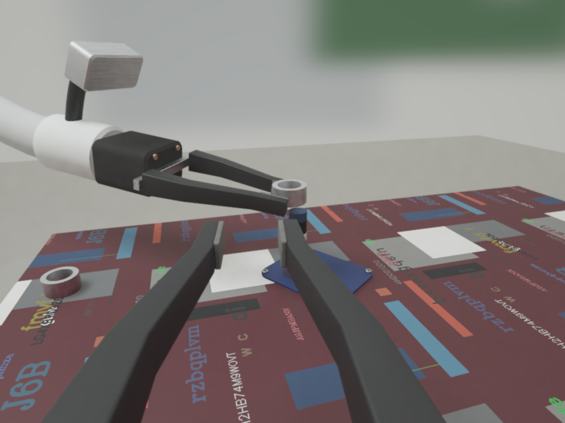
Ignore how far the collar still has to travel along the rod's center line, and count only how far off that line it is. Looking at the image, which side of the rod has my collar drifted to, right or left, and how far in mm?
Left, 7.1 mm
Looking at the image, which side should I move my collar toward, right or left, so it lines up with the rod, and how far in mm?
Right, 7.1 mm
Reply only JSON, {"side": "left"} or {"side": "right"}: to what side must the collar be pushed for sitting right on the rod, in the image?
{"side": "right"}
